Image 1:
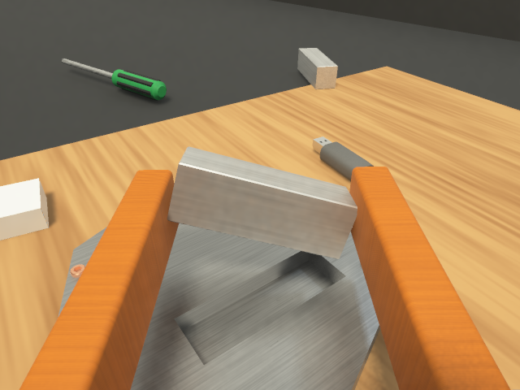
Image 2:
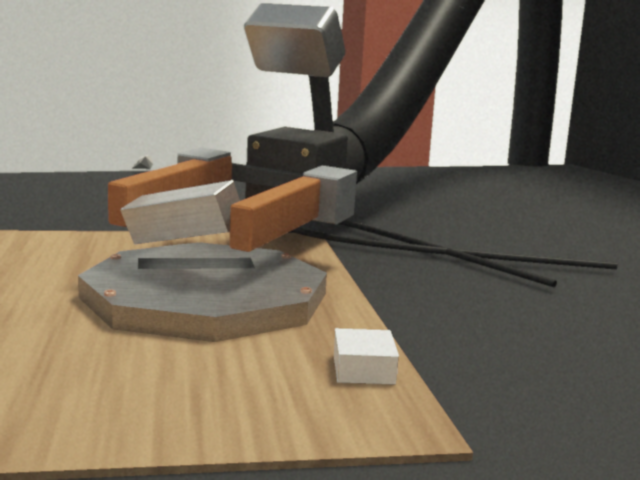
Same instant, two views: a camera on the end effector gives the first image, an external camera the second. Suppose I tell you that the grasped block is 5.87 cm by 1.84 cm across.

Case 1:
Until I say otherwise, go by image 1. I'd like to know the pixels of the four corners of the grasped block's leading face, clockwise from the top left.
[177, 198], [327, 234], [337, 259], [168, 220]
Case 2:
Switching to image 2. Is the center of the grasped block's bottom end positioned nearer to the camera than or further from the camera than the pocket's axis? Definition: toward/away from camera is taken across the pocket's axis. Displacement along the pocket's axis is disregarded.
nearer
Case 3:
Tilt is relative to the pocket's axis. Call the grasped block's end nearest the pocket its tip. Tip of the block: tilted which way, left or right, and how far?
19.7° to the right
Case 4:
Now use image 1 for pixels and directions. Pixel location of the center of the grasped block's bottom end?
[255, 228]
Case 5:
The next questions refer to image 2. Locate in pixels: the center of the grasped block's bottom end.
[189, 231]
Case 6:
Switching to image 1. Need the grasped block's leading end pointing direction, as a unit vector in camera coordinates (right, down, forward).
[-0.27, 0.89, 0.36]
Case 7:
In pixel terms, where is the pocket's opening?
[265, 296]
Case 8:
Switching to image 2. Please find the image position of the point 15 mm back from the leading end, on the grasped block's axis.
[179, 204]
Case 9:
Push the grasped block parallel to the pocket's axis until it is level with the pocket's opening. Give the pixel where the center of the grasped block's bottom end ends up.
[188, 270]
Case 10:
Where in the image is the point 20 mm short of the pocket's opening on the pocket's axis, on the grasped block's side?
[196, 226]
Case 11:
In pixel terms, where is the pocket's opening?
[196, 263]
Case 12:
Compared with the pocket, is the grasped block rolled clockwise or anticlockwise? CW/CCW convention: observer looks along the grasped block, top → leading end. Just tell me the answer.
clockwise
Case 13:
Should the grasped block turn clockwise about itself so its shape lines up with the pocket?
no
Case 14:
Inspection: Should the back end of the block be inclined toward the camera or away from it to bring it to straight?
The back end should be inclined 2.2° away from the camera.
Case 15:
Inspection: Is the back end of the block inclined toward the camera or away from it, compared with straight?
The back end is inclined 2.2° toward the camera.
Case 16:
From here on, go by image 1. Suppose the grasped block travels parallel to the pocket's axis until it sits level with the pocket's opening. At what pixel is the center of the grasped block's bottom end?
[255, 269]
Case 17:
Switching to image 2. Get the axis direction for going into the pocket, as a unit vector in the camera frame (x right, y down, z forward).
[-0.05, 0.97, 0.25]
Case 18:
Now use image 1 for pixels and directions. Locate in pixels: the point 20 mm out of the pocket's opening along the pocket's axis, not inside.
[266, 255]
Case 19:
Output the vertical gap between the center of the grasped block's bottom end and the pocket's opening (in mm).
20.6 mm
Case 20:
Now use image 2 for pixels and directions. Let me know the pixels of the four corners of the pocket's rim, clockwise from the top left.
[138, 258], [250, 257], [255, 268], [137, 269]
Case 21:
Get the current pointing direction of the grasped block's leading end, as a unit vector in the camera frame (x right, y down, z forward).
[0.28, 0.90, 0.32]
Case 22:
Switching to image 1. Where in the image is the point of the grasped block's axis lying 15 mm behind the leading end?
[266, 189]
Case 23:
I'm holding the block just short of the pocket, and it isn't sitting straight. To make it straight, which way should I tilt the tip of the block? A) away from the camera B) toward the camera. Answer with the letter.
A
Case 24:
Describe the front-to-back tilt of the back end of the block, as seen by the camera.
Leaning away from the camera
